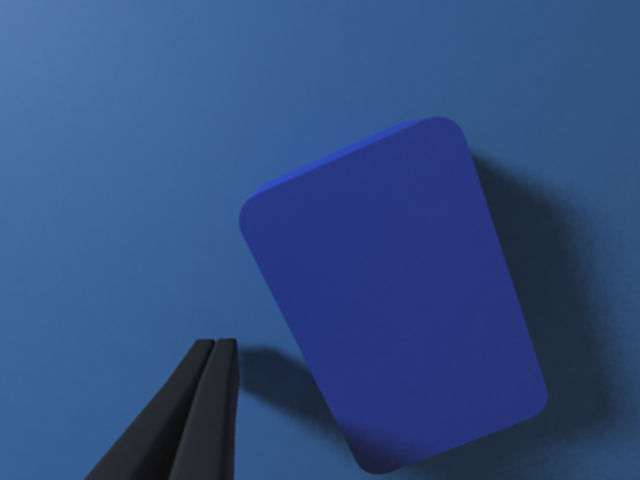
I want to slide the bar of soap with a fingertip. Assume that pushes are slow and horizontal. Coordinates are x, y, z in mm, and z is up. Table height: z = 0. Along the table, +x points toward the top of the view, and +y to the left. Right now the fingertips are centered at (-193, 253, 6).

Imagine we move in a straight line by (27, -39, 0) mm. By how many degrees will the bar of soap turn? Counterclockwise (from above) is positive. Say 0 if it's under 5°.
-24
